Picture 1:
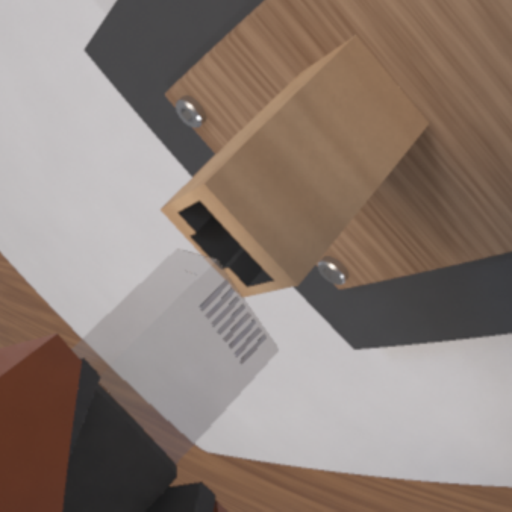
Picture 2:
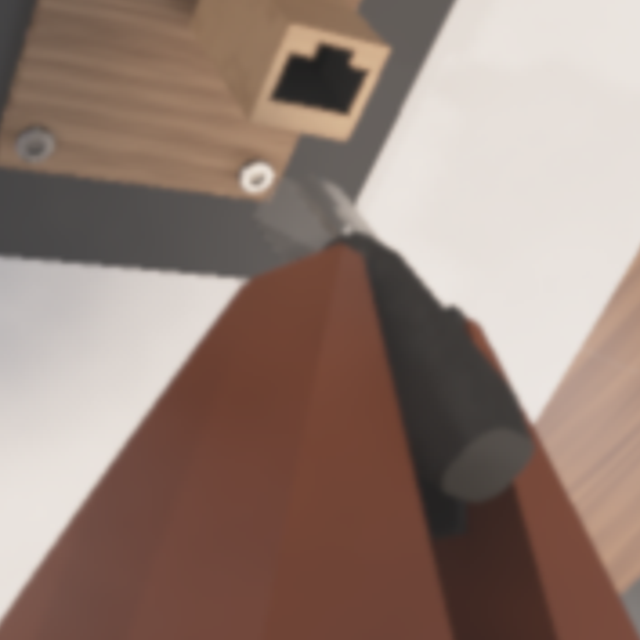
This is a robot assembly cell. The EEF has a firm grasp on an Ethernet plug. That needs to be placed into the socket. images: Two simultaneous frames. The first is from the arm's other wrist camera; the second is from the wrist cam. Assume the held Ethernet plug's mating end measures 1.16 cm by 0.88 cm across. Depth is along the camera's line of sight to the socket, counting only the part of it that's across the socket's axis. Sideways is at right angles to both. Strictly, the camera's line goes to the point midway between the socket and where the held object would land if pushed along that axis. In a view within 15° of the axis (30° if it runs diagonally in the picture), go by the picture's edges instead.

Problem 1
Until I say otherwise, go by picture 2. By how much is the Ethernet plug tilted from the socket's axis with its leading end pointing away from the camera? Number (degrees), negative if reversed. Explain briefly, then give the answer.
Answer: Leading end at x=298, y=212
30 mm back along its center line: x=408, y=358
If it were straight, that would be at x=394, y=368
The difference has a component of 0.2 px closer to the camera
At about 5.8 px/mm, that's 0.2 / 5.8 = 0.0 mm
Its tail end leans asin(0.0 / 30) = 0° that way
Answer: 0
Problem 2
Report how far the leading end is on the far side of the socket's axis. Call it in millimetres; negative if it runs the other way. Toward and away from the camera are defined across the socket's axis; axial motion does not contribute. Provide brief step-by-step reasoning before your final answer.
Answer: Picture 2: leading end at x=298, y=212, socket at x=320, y=84
Picture 1: leading end at x=229, y=298, socket at x=224, y=246
Let g be the gap along the axis, d the offset away from picture 2's camera, and s the offset to the right in picture 2
s ≈ -11.5 mm
In picture 2 it looks 11.3 mm out along the axis: 0.59 g + 0.8 d + 0.06 s = 11.3
In picture 1 it looks 3.3 mm out along the axis: 0.92 g - 0.3 d + 0.25 s = 3.3
Solving: g = 9.4 mm, d = 8.1 mm
Answer: 8.1
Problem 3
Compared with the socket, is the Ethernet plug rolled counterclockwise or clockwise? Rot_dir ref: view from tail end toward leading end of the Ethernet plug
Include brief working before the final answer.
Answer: Across its leading end, its midline runs from x=276, y=238 to x=319, y=185
Matched to the socket, that would run from x=286, y=241 to x=310, y=182
So it's rolled about 20° clockwise
Answer: clockwise
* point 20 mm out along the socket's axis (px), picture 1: x=107, y=373
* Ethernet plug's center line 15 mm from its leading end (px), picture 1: x=117, y=413
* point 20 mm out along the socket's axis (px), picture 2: x=382, y=166
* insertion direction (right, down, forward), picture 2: [-0.41, -0.66, 0.63]
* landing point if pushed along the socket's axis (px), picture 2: x=274, y=173
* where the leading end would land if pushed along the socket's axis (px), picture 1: x=287, y=231
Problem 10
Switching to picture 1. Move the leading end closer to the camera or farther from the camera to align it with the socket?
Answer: farther
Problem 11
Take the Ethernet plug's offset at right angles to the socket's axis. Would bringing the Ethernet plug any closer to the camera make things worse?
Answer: Yes
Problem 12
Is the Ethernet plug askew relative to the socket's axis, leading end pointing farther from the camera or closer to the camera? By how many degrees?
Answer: closer, 2°
